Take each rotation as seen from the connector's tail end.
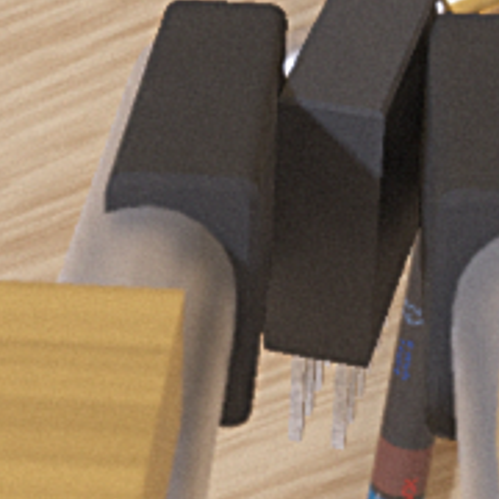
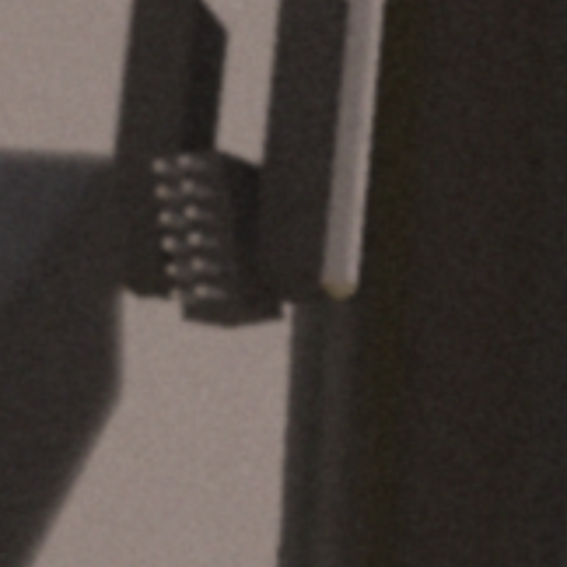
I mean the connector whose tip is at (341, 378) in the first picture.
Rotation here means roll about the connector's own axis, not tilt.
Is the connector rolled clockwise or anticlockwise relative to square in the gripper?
Clockwise

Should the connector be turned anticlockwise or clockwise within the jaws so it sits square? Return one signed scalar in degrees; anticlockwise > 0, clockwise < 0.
11
